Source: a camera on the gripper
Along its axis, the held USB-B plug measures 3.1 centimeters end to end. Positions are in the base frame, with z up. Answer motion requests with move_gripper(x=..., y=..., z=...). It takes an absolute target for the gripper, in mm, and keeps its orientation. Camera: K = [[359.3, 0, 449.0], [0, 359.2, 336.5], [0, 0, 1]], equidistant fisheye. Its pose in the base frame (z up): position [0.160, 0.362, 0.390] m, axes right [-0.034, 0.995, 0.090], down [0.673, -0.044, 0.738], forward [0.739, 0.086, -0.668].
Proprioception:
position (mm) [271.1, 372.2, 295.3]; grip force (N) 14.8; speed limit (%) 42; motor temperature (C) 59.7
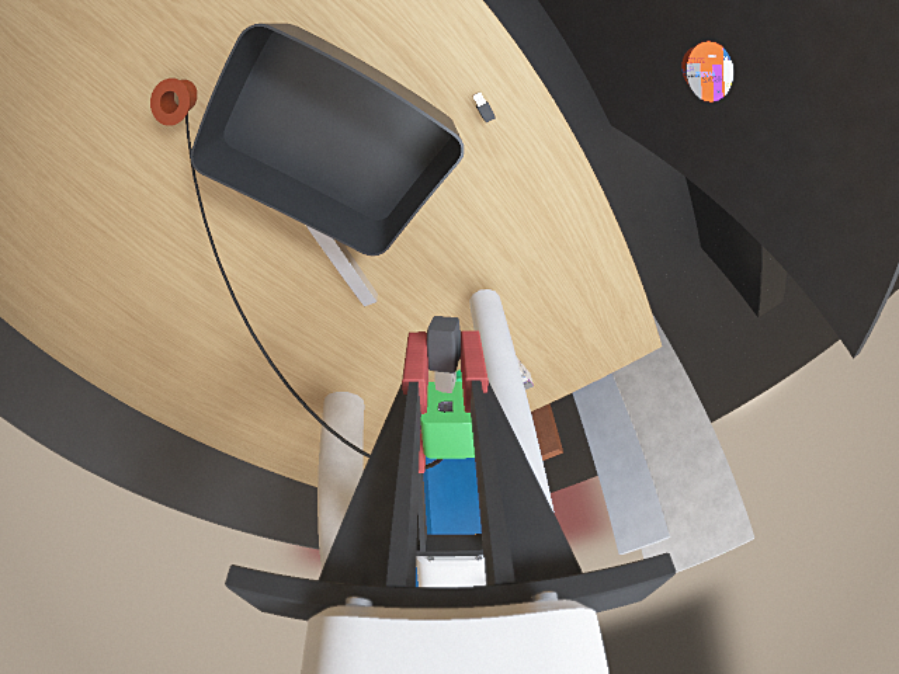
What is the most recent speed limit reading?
42%
